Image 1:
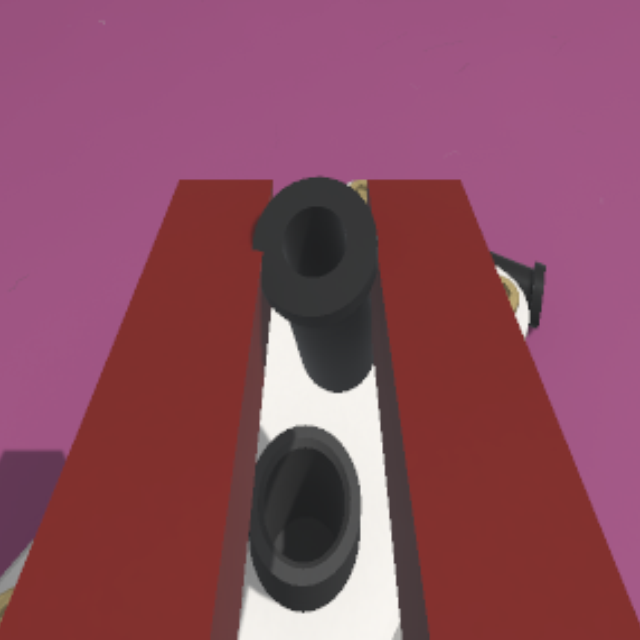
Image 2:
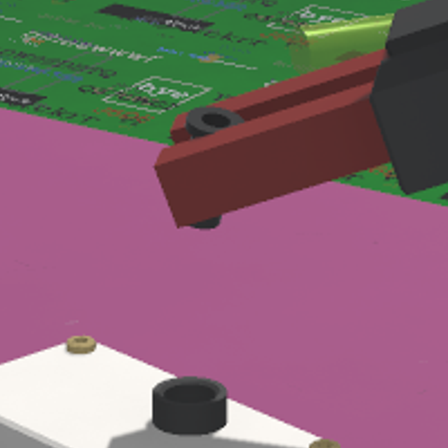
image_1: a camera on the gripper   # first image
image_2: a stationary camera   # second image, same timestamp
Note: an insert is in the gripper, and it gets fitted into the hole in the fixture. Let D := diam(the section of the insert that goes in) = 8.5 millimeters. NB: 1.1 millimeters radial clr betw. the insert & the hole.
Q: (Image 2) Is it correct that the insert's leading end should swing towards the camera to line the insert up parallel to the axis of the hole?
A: Yes
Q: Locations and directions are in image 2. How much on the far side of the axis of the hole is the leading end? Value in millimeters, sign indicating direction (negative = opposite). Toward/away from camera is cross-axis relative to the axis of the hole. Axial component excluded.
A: 3.8
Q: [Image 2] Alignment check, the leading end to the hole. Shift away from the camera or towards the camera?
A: Towards
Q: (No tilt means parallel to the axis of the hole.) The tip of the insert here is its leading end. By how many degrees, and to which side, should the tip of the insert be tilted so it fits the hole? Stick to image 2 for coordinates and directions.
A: 9° to the right
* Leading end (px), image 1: (338, 341)
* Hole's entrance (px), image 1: (304, 498)
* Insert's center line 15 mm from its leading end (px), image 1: (322, 273)
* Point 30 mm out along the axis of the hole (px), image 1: (302, 353)
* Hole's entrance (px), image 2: (189, 391)
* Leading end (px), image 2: (199, 218)
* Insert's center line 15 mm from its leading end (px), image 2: (211, 149)
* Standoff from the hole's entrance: 34.7 mm
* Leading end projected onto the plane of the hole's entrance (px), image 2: (199, 383)
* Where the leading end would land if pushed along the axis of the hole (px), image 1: (335, 513)
